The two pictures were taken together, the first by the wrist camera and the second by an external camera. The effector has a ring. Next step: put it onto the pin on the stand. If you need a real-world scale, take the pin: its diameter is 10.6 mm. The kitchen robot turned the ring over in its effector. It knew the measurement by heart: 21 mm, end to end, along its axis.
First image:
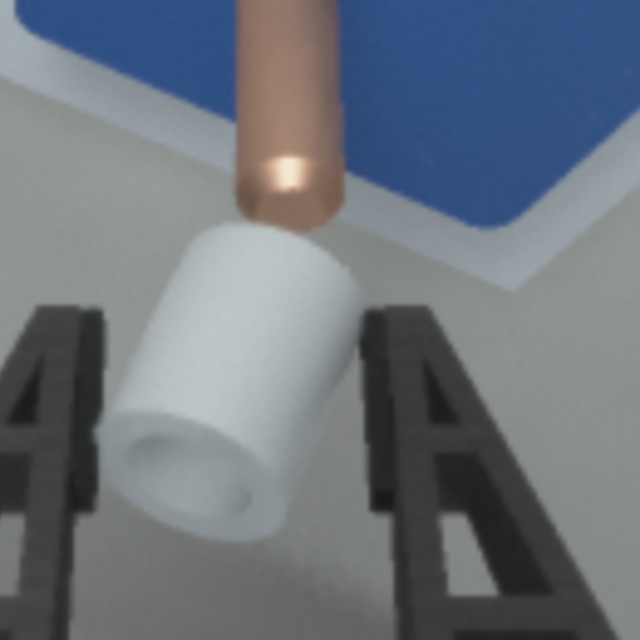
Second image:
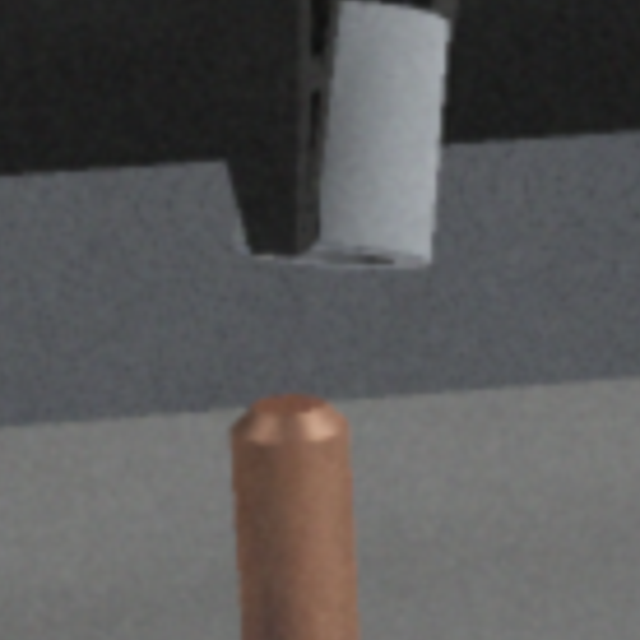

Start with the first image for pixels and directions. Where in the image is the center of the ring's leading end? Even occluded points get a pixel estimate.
(275, 290)

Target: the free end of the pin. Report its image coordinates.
(290, 211)

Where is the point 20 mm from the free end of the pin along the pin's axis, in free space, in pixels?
(294, 379)

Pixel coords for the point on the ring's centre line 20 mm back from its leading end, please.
(194, 464)

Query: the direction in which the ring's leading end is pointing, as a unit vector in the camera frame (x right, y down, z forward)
[0.35, -0.75, 0.55]

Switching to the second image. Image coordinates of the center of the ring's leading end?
(332, 257)

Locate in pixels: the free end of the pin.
(288, 404)

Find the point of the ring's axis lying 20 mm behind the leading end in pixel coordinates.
(348, 32)

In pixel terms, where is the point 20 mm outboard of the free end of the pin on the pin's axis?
(276, 184)

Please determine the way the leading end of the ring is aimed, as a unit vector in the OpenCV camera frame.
[-0.07, 1.00, -0.05]

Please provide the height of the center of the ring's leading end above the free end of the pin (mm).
13.2 mm

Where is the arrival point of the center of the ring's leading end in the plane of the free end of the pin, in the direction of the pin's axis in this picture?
(339, 402)

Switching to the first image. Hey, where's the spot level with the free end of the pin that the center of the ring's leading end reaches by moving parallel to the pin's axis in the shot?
(273, 181)

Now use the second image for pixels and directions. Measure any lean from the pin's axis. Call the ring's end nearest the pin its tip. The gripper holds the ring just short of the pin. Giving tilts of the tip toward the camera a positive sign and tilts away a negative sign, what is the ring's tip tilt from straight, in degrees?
+19°

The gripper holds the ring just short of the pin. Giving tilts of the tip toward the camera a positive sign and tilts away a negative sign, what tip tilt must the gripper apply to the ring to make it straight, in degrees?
-19°

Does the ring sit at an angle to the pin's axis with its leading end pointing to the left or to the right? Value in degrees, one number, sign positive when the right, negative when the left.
-7

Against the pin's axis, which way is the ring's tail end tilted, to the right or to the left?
right

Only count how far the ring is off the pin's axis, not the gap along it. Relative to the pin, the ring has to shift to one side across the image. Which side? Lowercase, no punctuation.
left

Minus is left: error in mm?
4.6 mm

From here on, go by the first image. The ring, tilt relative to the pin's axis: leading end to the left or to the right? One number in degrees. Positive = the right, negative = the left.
20

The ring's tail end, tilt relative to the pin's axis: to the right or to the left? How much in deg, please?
left, 20°

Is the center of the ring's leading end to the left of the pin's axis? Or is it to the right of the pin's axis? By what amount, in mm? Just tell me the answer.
left, 1.5 mm

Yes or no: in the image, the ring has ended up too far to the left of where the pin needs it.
Yes
